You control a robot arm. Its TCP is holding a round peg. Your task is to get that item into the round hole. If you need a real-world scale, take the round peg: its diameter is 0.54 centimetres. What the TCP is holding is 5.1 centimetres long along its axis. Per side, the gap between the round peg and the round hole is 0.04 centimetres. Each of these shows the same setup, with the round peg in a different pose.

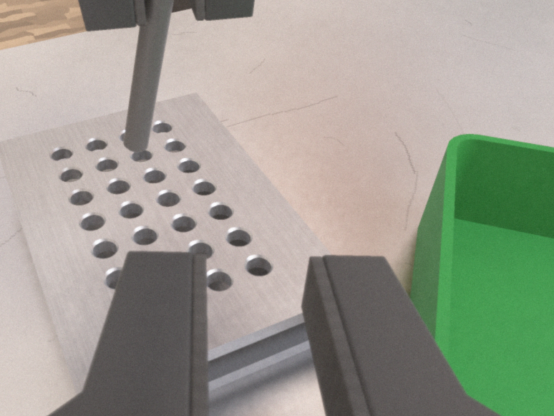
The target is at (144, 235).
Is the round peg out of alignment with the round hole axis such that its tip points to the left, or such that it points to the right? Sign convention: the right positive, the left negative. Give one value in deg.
-13.5
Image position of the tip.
(135, 147)

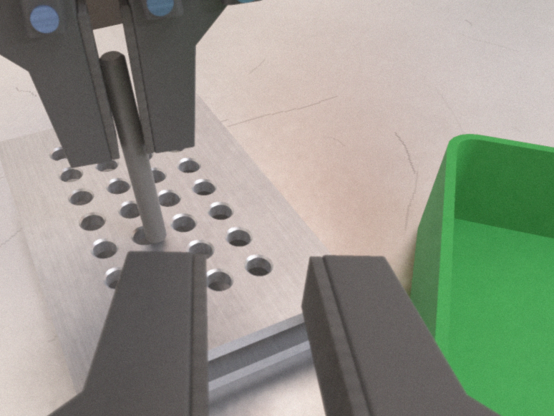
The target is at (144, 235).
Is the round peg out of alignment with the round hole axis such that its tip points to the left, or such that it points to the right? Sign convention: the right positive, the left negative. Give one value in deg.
5.6
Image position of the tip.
(156, 237)

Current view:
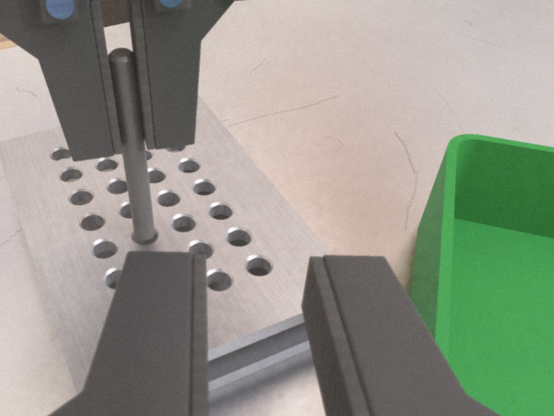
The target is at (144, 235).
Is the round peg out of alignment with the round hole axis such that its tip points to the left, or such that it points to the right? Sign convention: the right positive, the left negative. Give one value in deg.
0.0
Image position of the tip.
(144, 234)

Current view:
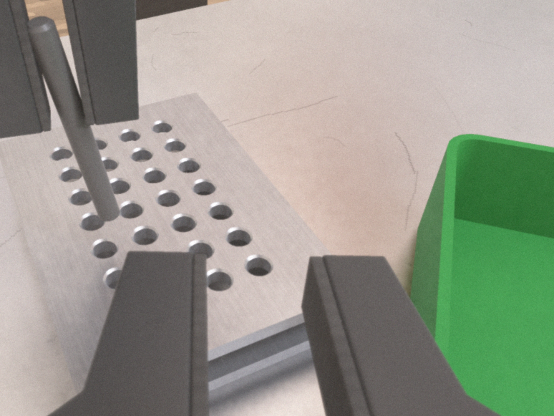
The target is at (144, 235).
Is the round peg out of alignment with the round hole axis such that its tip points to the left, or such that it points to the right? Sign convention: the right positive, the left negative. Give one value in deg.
6.8
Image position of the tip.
(110, 215)

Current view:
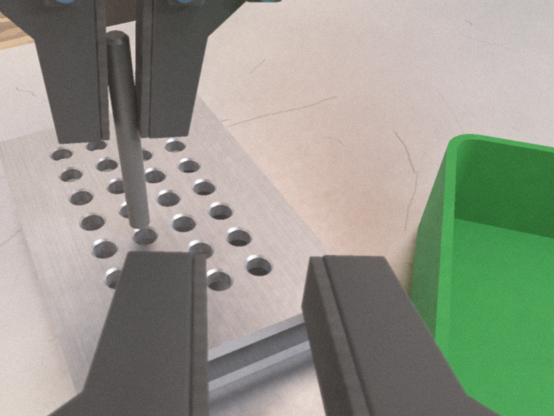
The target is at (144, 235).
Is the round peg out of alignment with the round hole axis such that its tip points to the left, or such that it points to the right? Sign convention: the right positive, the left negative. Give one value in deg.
-0.2
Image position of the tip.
(139, 224)

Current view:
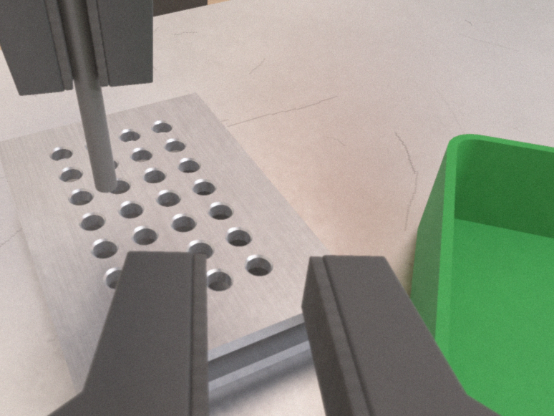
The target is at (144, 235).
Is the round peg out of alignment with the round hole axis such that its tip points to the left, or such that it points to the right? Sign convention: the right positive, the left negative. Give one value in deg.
0.0
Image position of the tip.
(106, 187)
